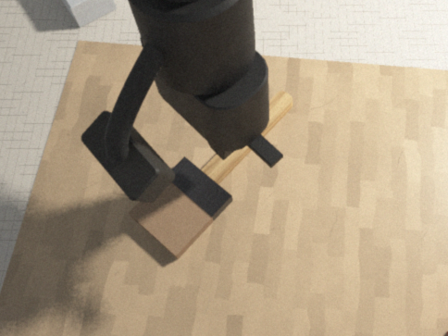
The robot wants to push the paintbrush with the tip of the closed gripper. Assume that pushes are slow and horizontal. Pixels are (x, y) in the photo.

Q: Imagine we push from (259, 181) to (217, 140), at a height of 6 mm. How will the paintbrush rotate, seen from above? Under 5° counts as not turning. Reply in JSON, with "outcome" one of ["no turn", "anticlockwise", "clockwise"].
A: {"outcome": "anticlockwise"}
